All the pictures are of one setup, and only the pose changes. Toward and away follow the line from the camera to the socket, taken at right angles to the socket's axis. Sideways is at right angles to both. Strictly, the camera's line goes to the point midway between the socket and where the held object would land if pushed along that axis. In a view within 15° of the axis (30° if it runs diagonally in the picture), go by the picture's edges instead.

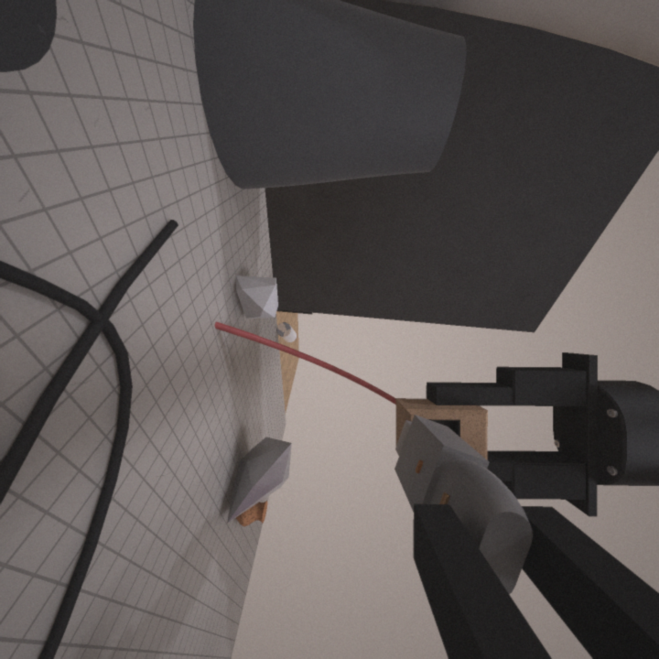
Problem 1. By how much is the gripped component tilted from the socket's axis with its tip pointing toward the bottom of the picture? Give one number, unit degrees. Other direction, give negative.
0
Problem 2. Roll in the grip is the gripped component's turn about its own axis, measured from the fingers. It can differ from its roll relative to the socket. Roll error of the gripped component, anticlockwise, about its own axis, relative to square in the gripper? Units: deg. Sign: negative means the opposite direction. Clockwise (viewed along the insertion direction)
-20
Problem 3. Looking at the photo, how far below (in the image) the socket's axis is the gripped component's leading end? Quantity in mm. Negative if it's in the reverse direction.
0.3
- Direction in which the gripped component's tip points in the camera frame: [0.02, 0.00, 1.00]

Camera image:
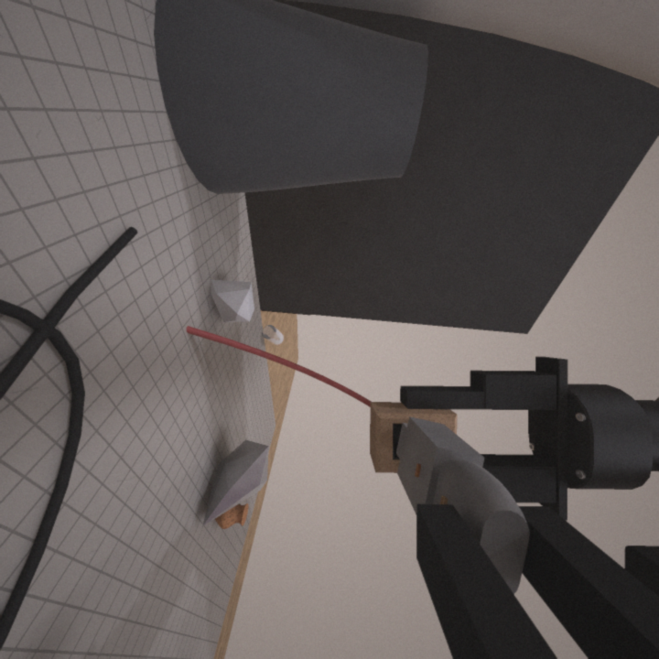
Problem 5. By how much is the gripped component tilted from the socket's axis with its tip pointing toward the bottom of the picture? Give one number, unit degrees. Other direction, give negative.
0
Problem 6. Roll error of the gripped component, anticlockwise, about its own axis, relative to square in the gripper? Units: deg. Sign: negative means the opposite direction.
-12
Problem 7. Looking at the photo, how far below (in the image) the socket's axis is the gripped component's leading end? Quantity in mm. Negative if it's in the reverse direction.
-1.7
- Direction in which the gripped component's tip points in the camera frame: [0.01, 0.01, 1.00]

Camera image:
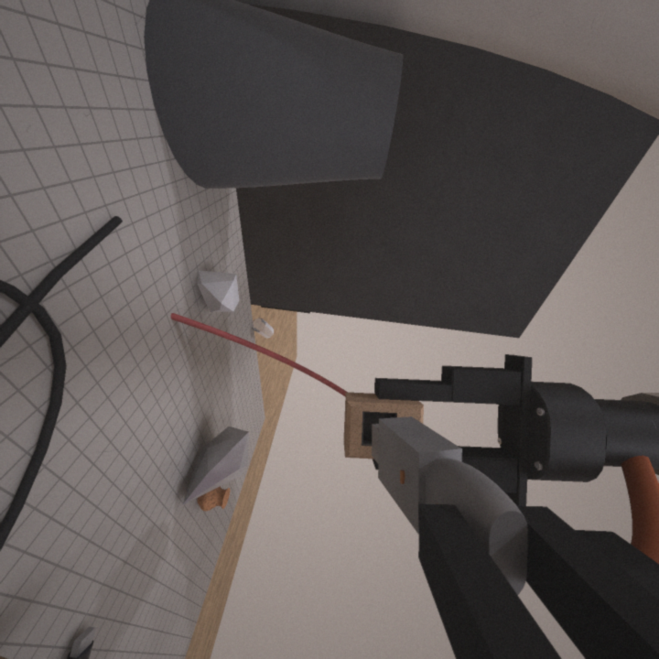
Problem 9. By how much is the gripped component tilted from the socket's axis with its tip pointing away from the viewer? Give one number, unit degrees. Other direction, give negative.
-7
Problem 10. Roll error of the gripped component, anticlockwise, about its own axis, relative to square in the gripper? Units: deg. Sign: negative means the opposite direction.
0
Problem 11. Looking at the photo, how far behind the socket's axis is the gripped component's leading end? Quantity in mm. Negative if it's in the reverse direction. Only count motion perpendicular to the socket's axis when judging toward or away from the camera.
0.9
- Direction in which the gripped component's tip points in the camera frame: [-0.22, -0.01, 0.98]

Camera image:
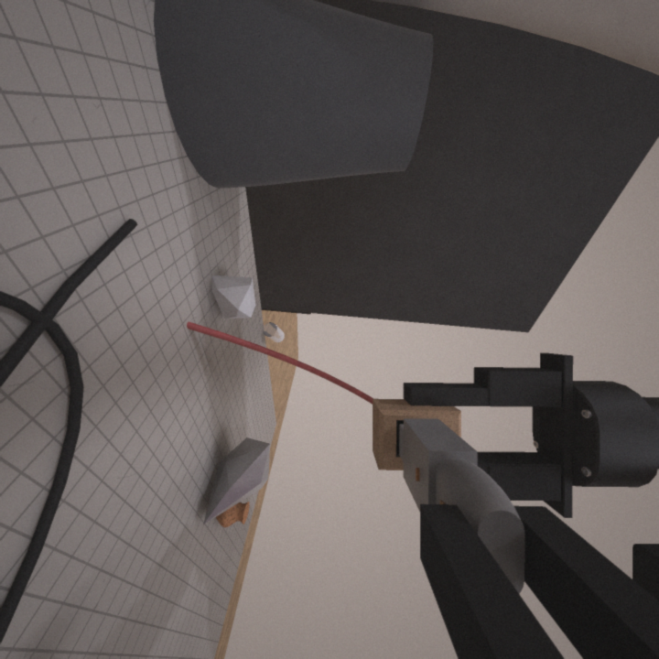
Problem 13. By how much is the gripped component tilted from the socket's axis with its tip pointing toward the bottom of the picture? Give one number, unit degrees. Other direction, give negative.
0
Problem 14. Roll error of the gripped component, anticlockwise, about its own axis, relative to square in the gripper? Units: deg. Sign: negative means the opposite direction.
0
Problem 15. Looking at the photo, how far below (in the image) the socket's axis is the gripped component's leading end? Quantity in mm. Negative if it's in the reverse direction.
0.2
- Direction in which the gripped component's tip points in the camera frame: [0.02, 0.00, 1.00]

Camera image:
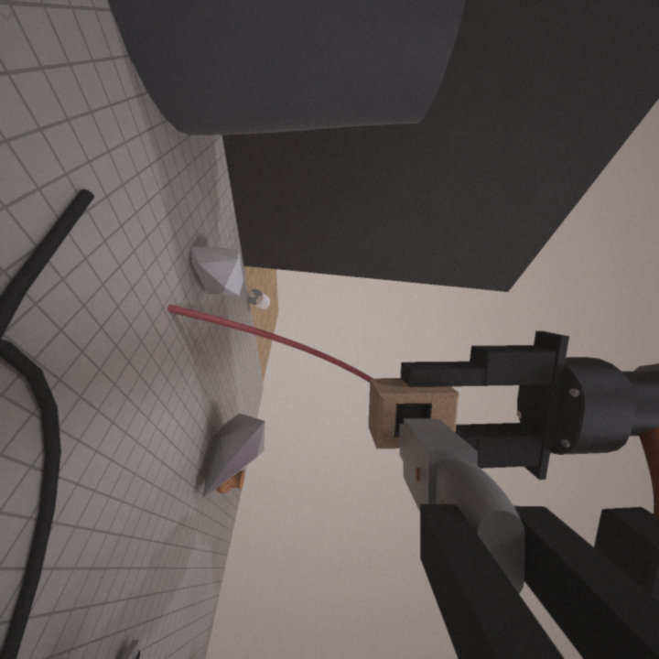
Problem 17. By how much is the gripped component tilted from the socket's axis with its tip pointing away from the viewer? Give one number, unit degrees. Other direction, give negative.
11
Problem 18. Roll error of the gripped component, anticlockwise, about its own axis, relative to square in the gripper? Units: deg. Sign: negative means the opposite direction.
0
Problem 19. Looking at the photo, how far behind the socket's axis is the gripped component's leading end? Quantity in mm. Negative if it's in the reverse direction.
7.9
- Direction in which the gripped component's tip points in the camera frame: [0.02, 0.00, 1.00]

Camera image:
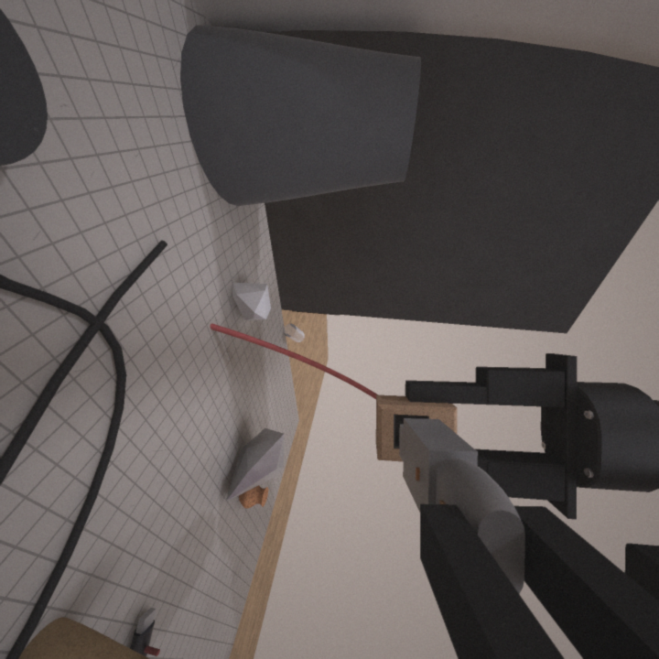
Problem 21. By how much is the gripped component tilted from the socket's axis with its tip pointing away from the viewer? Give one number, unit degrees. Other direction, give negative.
-3
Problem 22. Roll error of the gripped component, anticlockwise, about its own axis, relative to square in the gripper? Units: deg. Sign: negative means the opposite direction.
-1
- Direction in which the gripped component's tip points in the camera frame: [0.02, 0.00, 1.00]

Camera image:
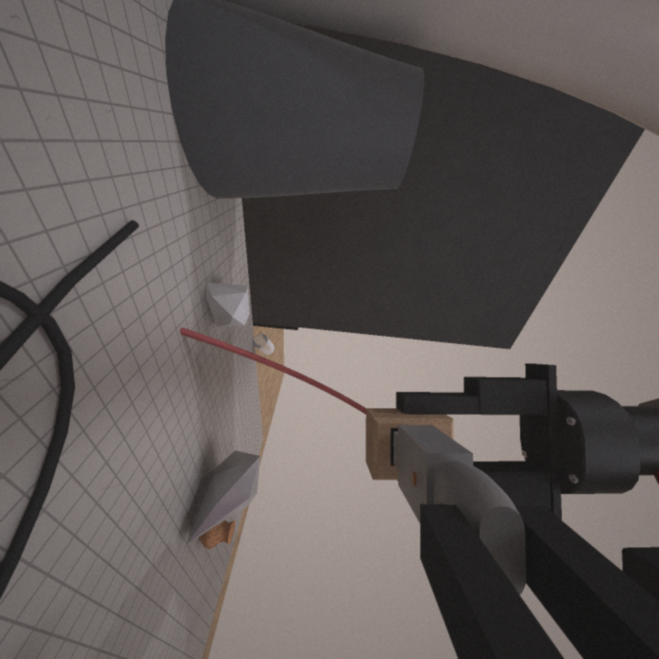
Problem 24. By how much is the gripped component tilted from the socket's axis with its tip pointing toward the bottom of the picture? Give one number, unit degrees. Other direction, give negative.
0
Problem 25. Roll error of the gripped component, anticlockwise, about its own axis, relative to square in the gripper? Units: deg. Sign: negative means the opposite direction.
-1
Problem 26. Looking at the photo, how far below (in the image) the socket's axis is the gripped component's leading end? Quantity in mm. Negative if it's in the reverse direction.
-0.2
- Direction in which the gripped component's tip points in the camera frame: [-0.03, 0.07, 1.00]

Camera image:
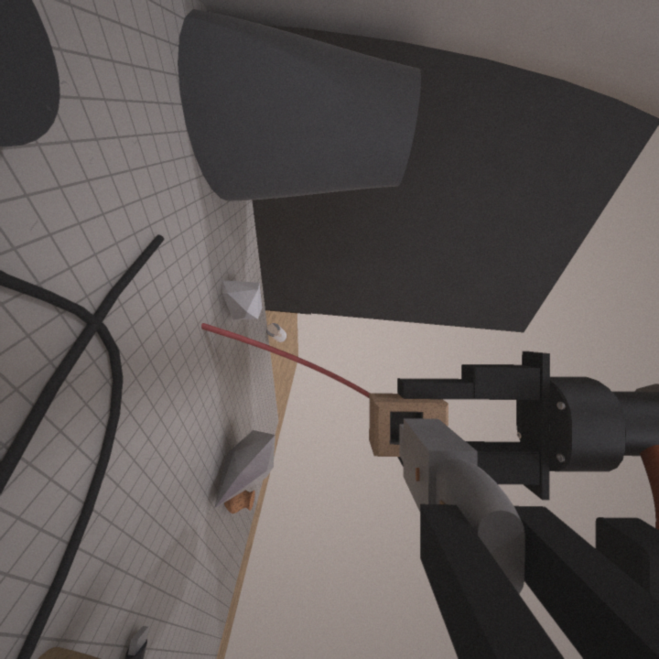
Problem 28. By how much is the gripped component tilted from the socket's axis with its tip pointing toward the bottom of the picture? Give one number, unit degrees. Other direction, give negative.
0
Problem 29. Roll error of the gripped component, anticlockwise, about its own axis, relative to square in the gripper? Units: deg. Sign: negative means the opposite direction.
0
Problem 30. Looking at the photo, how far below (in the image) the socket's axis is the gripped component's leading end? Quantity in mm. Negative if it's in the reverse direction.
0.0
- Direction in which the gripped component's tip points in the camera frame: [0.02, 0.00, 1.00]
